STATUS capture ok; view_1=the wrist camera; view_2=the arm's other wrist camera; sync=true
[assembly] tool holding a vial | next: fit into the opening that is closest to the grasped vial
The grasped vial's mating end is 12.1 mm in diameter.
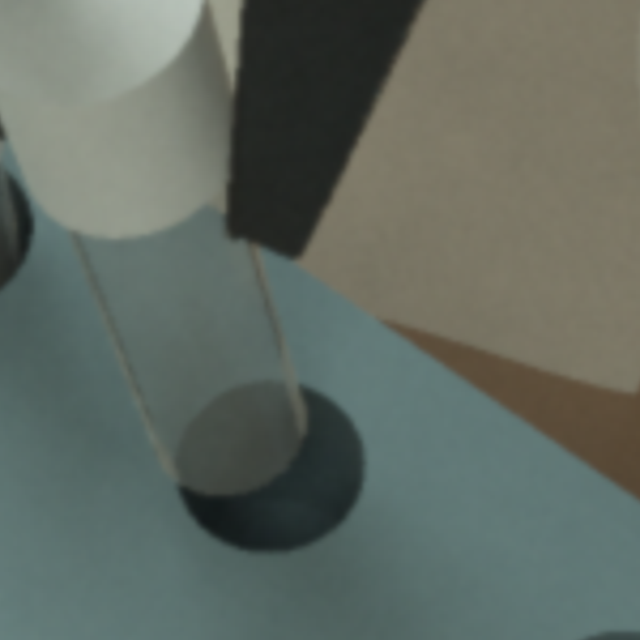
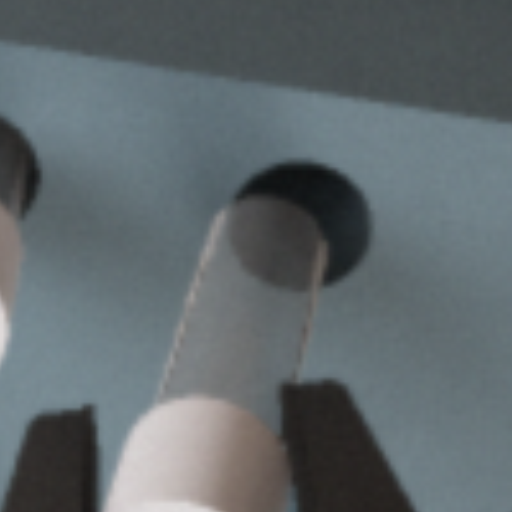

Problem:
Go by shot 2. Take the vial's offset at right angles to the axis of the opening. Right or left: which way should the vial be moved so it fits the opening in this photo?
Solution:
right
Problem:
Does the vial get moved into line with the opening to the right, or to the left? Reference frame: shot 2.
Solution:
right
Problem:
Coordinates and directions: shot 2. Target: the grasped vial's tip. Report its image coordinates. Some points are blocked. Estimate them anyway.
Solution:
(268, 244)
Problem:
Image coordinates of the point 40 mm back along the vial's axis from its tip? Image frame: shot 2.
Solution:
(200, 497)
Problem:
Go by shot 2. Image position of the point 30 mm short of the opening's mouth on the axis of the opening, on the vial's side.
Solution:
(308, 401)
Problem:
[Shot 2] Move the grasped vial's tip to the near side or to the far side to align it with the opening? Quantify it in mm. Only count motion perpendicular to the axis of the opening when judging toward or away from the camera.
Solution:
Near side, 0.1 mm
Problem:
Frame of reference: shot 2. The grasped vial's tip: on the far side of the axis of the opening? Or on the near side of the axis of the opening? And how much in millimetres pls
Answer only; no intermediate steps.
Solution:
Far side, 0.1 mm
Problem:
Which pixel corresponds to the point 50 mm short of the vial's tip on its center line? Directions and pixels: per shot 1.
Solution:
(84, 5)
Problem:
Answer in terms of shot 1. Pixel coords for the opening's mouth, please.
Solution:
(270, 466)
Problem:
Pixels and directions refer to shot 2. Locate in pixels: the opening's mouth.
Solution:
(299, 226)
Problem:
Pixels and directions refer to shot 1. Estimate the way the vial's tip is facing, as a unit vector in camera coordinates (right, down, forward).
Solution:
[0.21, 0.36, 0.91]
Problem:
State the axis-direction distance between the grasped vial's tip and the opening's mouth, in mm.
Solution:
3.0 mm
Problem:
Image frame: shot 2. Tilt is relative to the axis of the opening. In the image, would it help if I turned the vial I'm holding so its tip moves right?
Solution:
No
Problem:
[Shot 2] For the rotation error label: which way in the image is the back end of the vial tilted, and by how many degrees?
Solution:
Left, 9°
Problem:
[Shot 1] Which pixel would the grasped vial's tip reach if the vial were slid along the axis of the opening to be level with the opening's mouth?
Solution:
(232, 450)
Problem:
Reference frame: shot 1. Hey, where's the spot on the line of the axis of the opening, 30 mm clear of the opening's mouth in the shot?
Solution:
(259, 267)
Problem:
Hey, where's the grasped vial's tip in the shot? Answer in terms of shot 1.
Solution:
(231, 433)
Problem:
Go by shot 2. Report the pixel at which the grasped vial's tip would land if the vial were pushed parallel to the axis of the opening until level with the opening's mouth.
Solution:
(268, 228)
